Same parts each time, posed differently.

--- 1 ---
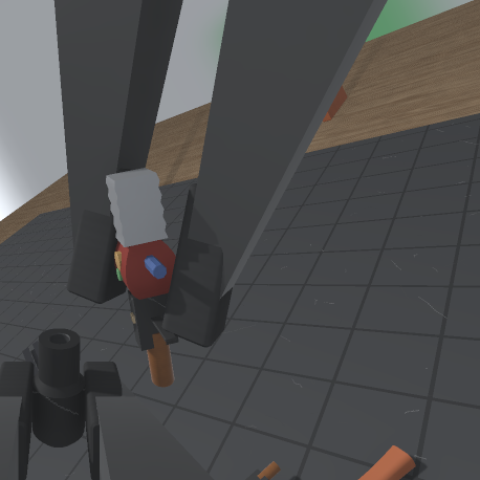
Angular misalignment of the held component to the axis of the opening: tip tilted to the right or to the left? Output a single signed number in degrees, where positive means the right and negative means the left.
+10
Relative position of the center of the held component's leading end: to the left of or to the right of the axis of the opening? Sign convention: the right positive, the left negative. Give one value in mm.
+23.8
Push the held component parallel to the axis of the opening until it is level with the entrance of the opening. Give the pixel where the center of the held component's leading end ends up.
(162, 389)

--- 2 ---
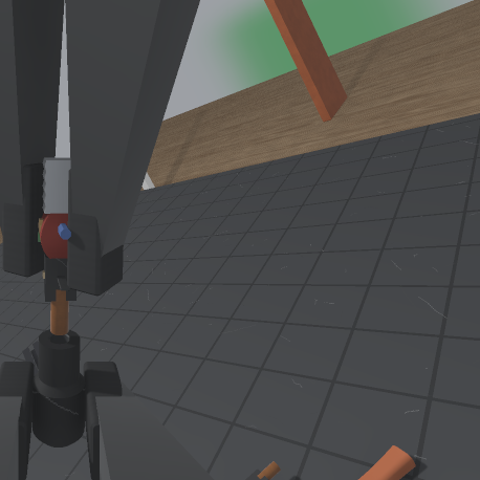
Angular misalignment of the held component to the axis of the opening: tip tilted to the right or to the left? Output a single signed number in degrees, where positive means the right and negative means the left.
0
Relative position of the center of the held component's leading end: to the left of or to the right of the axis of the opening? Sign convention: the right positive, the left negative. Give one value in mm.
0.0
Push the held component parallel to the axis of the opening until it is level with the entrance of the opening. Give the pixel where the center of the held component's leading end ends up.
(59, 338)
